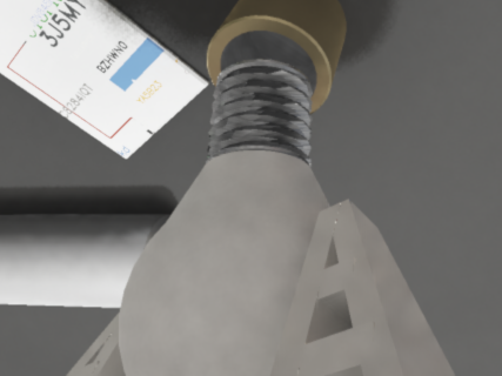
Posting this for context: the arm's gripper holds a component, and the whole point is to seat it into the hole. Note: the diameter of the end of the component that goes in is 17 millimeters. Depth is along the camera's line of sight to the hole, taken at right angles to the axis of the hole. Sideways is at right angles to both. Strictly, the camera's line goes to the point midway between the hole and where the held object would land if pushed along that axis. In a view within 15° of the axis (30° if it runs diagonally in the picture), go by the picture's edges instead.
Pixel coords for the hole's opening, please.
(268,73)
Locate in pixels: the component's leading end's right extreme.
(306,92)
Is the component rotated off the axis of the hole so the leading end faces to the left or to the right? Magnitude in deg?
17.4° left
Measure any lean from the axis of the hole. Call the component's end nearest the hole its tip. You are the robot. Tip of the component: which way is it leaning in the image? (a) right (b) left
b
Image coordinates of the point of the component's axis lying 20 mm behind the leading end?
(257,191)
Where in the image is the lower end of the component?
(264,84)
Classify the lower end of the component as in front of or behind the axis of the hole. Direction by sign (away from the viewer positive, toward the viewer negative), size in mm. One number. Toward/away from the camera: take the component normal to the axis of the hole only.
-1
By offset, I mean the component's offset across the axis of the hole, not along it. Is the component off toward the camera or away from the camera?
toward the camera
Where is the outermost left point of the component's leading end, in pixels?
(220,76)
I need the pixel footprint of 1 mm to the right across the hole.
5.5
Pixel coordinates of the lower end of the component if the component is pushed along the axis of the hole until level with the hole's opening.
(270,71)
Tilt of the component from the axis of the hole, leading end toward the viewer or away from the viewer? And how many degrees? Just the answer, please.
16.3° toward
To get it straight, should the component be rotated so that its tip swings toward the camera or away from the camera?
Away from the camera
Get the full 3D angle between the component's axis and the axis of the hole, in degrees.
23.7
